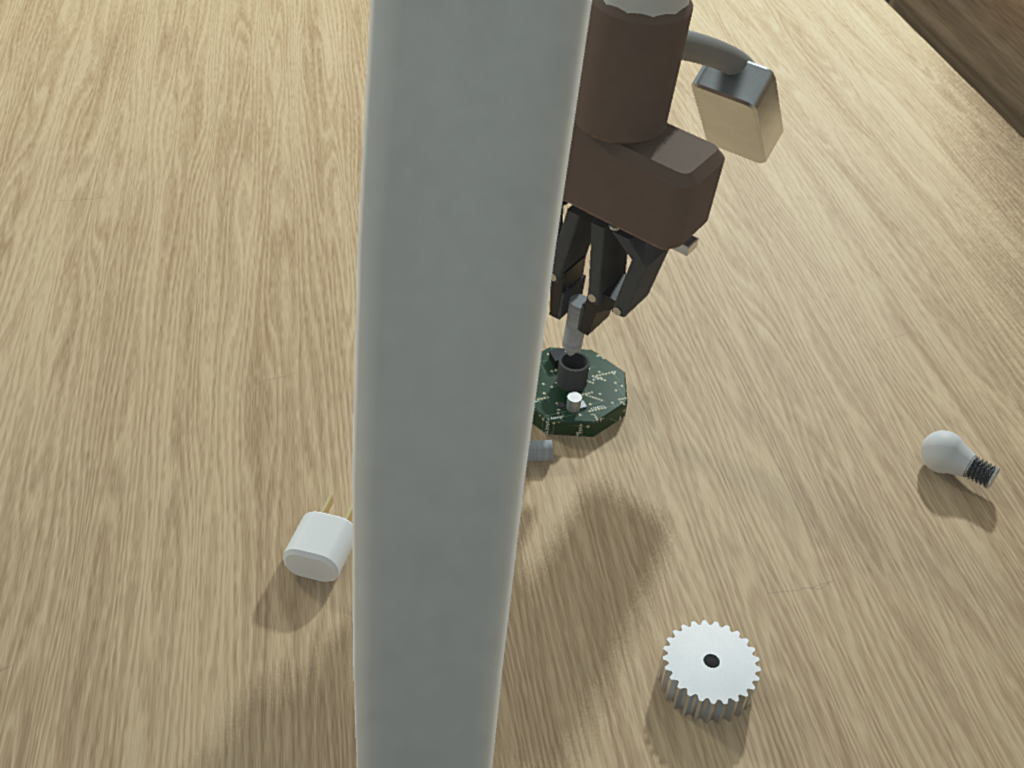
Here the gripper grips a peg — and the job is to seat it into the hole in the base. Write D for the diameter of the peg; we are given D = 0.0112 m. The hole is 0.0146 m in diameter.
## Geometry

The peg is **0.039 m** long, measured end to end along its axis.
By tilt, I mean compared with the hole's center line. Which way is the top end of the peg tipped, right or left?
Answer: It's tipped right.
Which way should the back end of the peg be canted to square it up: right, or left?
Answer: It should be canted left.
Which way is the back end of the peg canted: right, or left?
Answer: It's canted right.
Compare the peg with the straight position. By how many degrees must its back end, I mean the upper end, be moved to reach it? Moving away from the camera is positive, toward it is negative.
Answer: +3°
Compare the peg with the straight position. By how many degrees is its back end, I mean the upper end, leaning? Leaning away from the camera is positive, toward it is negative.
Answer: -3°
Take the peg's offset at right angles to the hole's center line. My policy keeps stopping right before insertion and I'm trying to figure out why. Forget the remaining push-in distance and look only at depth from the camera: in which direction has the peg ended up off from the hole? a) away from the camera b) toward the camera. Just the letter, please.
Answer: b
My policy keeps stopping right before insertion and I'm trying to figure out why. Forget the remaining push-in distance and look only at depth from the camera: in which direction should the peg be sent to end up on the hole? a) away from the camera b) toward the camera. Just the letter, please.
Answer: a
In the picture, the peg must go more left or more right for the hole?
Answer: More right
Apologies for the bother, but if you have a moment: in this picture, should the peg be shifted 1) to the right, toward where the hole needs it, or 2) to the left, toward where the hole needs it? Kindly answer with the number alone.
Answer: 1
